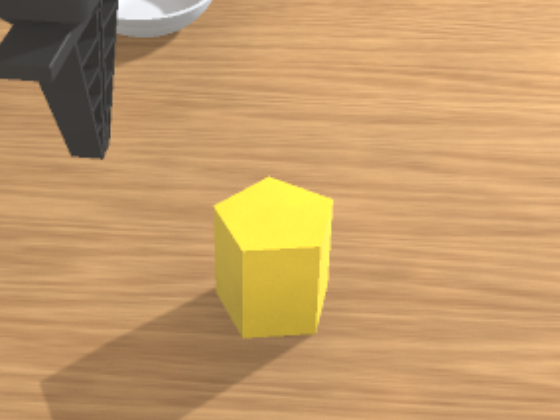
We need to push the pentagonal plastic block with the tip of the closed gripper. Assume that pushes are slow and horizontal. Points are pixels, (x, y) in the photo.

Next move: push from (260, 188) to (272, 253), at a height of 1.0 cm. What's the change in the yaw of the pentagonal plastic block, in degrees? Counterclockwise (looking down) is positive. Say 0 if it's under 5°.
0
